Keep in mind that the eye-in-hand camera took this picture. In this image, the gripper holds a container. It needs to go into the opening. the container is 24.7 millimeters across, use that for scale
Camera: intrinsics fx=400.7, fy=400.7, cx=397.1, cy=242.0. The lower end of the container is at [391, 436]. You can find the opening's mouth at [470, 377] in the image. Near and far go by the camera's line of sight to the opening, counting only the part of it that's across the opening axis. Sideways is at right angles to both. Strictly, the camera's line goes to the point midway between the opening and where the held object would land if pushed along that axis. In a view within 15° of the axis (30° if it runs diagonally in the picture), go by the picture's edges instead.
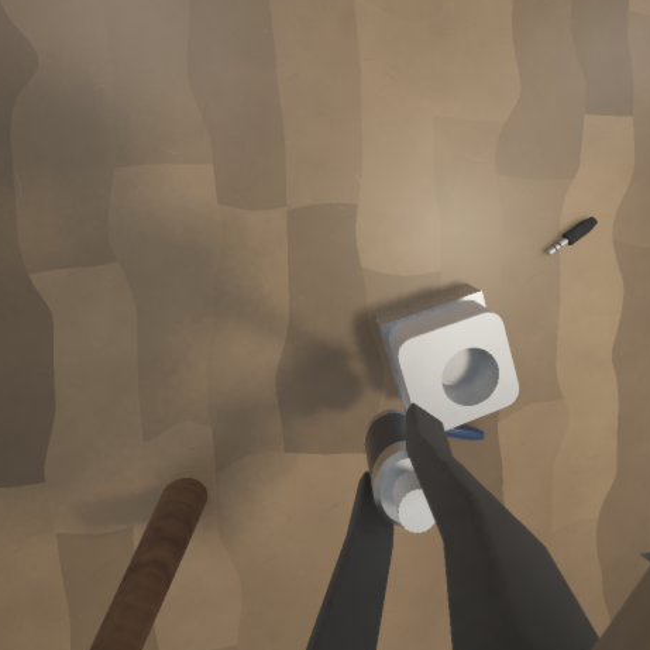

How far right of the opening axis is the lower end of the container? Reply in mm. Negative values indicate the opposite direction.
-44.9
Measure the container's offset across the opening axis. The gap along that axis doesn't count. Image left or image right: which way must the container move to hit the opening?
Image right
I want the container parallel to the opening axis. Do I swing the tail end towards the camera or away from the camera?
away
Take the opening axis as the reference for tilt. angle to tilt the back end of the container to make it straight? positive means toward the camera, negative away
-12°
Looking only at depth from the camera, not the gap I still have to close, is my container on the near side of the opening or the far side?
It's on the far side.
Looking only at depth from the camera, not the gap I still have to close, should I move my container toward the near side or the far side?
Toward the near side.
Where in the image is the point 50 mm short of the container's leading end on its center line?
[411, 492]
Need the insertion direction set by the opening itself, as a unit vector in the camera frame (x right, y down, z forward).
[-0.19, -0.10, 0.98]
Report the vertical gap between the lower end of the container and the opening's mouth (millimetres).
2.3 mm
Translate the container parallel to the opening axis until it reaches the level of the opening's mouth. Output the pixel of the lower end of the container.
[390, 433]
